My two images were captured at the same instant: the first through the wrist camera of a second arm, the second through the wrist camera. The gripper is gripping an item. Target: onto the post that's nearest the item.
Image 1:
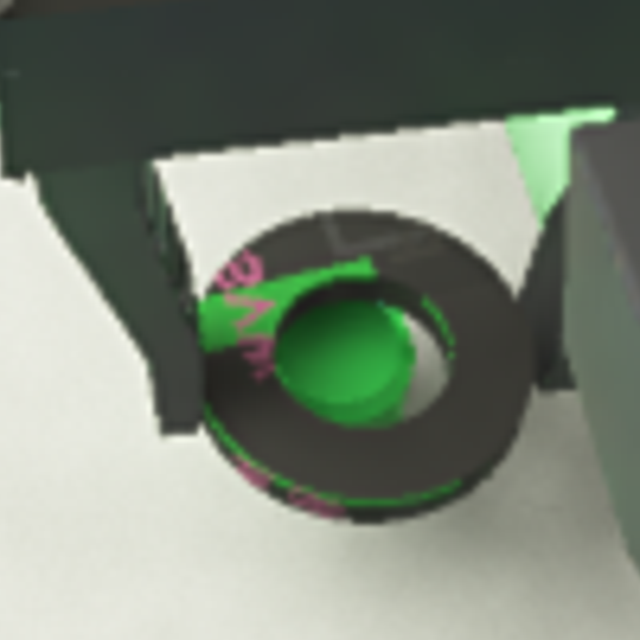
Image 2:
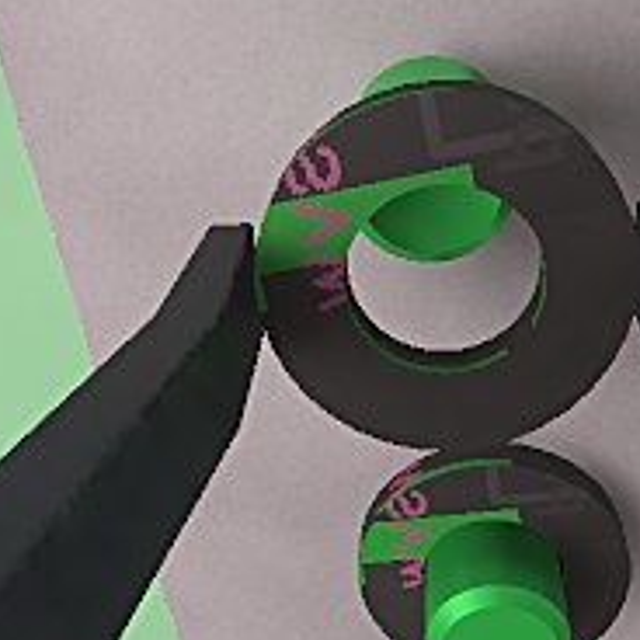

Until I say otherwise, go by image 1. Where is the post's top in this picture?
(336, 344)
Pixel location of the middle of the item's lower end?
(358, 375)
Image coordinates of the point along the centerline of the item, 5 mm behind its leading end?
(361, 354)
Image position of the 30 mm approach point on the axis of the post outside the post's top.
(357, 230)
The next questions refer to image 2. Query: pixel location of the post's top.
(430, 189)
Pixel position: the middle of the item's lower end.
(443, 262)
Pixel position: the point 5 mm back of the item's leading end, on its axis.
(444, 277)
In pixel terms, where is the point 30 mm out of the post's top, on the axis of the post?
(432, 310)
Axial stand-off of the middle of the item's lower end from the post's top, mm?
5.1 mm
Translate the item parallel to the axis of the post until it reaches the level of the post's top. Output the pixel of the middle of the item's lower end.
(442, 244)
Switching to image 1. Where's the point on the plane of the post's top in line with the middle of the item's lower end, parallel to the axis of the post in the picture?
(354, 392)
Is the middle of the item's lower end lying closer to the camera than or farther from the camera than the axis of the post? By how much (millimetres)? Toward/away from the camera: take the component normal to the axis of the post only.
6.1 mm closer
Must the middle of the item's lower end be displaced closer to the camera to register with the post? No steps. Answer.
No
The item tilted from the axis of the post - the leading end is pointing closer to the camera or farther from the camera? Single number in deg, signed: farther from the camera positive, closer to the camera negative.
-5
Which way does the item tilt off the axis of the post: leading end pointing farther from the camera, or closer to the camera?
Closer
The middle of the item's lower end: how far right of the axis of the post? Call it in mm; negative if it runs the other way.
+3.4
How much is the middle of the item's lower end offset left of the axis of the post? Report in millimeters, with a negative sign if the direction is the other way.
-3.4
